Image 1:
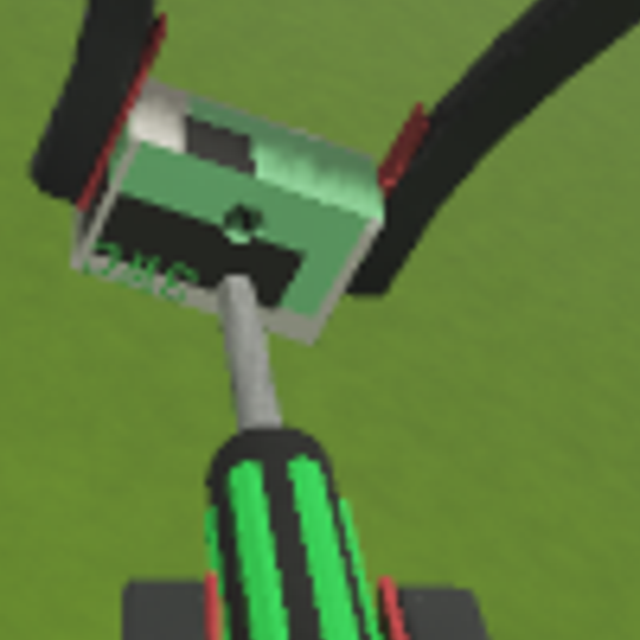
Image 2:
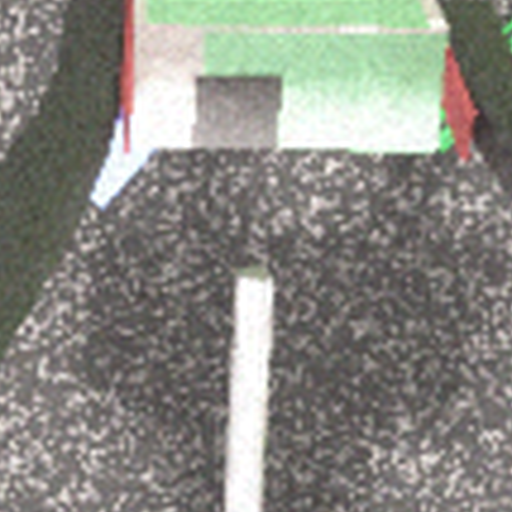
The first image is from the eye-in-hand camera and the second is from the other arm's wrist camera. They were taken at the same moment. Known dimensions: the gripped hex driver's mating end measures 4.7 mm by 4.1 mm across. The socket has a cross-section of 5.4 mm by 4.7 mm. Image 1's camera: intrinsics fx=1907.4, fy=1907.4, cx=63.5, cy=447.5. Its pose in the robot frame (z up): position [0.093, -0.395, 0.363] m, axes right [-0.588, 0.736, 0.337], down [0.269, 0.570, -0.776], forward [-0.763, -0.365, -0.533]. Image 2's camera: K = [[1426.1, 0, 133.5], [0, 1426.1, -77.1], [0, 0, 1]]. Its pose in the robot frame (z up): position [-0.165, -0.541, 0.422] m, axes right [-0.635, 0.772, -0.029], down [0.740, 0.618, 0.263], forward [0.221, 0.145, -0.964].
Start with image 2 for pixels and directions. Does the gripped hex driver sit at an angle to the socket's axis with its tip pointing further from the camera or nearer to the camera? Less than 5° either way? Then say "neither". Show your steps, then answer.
Tip at (254, 272)
30 mm back along its center line: (243, 485)
If it were straight, that would be at (246, 461)
The difference has a component of 26.3 px nearer to the camera
At about 5.47 px/mm, that's 26.3 / 5.47 = 4.8 mm
Its tail end leans asin(4.8 / 30) = 9° that way, so its tip points further from the camera
Answer: further
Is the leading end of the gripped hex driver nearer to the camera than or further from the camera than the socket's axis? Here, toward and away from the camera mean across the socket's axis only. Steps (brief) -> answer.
Image 2: tip at (254, 272), socket at (286, 119)
Image 1: tip at (235, 289), socket at (243, 223)
Let g be the gap along the axis, d the offset away from image 2's camera, and s the offset to the right in image 2
s ≈ -3.0 mm
In image 2 it looks 19.4 mm out along the axis: 0.87 g - 0.49 d = 19.4
In image 1 it looks 7.9 mm out along the axis: 0.56 g + 0.77 d + 0.31 s = 7.9
Solving: g = 20.4 mm, d = -3.4 mm
Answer: nearer
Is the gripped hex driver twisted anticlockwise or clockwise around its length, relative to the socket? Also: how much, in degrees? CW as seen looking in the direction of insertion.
Unclear from this view: somewhere between 1° anticlockwise and 49° anticlockwise. A closer look or another angle would help.
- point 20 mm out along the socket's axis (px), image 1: (249, 314)
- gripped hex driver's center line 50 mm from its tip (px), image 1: (275, 515)
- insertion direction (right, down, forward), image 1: [0.03, -0.65, 0.76]
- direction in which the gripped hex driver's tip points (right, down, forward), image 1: [0.00, -0.52, 0.85]
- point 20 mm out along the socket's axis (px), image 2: (279, 256)
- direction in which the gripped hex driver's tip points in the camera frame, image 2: [0.03, -0.98, -0.22]
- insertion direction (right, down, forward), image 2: [0.00, -0.93, -0.37]
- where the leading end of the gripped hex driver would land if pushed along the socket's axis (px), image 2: (260, 131)
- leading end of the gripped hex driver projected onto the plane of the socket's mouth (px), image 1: (229, 198)
